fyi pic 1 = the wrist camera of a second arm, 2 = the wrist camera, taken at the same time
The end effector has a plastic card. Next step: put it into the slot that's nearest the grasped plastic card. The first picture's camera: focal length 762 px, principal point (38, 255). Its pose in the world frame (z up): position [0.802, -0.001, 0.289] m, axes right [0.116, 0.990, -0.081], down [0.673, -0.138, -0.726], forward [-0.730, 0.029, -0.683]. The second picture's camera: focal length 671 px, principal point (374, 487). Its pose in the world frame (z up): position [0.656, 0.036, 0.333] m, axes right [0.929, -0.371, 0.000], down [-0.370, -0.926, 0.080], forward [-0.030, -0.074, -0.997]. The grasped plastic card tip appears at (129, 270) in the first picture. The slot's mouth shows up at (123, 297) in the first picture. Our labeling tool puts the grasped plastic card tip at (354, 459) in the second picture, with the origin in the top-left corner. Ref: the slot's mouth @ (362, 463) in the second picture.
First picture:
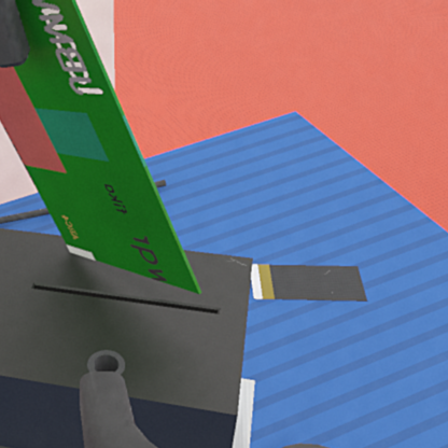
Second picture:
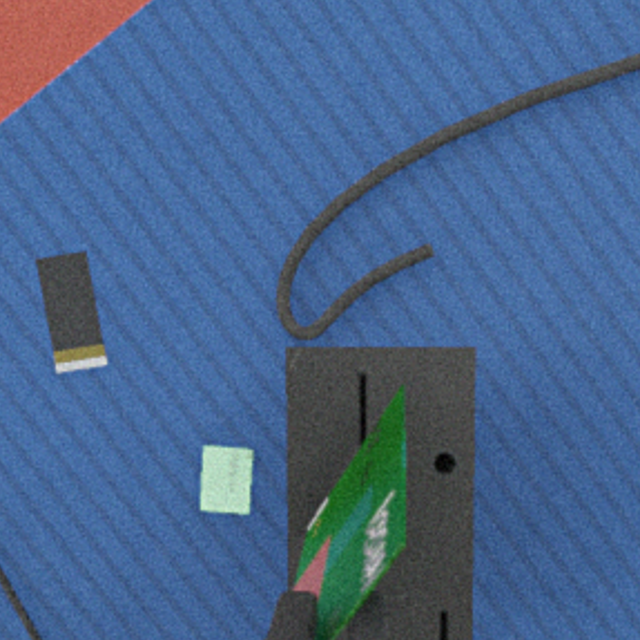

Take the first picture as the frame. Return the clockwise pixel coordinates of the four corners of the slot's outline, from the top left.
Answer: (37, 284), (215, 308), (215, 312), (35, 287)
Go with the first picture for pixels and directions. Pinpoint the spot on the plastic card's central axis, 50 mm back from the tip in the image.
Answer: (59, 126)
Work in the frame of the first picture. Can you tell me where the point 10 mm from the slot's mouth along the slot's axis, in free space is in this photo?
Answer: (123, 273)
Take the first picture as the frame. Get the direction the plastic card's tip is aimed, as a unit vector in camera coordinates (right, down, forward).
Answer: [0.42, 0.74, 0.52]
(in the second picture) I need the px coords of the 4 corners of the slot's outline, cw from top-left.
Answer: (360, 376), (365, 376), (365, 548), (360, 548)
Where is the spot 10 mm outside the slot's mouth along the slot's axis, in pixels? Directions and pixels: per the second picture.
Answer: (362, 465)
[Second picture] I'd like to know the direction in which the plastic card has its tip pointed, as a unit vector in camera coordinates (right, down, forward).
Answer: [0.04, -0.44, 0.90]
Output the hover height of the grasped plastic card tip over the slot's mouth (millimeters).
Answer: 9.1 mm
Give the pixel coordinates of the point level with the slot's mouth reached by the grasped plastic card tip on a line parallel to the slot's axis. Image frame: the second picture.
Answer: (355, 458)
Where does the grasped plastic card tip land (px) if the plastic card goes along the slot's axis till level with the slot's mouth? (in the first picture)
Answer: (129, 292)
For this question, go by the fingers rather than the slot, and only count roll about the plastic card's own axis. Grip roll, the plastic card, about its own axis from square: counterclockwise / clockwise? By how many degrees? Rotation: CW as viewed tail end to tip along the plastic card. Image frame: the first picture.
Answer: Clockwise, 31.6 degrees
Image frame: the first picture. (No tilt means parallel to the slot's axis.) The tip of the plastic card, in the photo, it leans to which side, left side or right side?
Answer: right
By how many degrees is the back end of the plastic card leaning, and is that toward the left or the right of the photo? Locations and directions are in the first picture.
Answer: 20.9°, toward the left.
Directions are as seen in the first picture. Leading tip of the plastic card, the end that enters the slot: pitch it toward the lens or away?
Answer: Away
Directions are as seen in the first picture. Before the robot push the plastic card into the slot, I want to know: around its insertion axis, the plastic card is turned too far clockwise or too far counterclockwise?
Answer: Too far clockwise
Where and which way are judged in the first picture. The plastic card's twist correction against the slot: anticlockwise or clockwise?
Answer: The twist correction is anticlockwise.
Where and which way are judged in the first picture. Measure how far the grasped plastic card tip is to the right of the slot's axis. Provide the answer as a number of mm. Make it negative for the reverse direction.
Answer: 1.9
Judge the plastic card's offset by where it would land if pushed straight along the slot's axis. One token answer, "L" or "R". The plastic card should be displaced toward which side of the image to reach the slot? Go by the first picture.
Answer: L
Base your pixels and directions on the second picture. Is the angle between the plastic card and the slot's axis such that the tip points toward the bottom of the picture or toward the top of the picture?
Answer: Up
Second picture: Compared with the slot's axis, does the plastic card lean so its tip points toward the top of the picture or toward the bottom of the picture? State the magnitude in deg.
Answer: Up, 21.7 degrees
